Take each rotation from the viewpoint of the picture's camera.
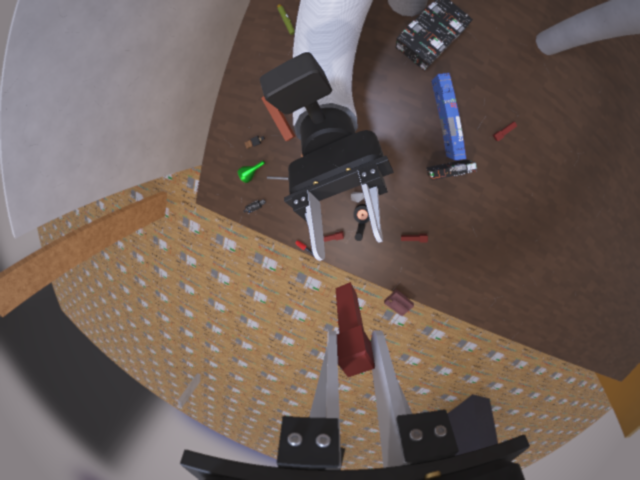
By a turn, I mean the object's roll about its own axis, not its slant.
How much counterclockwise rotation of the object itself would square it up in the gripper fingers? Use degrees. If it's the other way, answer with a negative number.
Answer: -28

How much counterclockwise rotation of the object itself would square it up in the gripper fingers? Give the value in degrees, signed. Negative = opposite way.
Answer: -28
